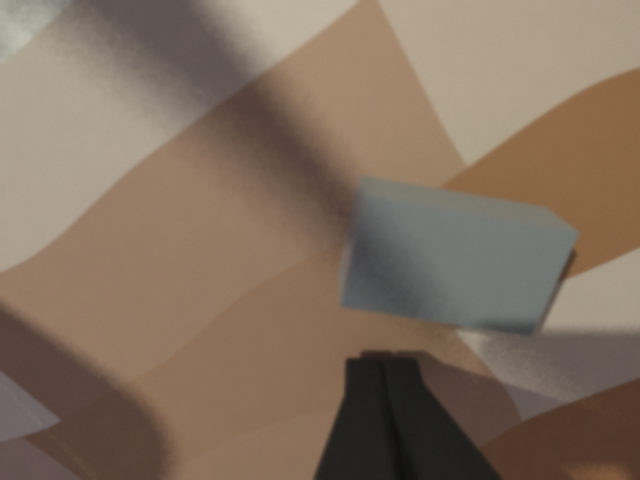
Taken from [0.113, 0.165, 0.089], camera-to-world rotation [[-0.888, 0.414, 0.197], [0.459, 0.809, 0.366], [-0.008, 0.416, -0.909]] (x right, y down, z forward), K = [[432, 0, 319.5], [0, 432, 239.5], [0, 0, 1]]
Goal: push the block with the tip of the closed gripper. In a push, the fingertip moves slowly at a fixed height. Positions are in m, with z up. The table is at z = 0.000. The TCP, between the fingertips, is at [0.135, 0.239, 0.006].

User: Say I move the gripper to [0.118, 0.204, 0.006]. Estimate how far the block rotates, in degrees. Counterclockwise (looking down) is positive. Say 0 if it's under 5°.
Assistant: -40

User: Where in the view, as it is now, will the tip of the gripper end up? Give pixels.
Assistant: [384, 236]
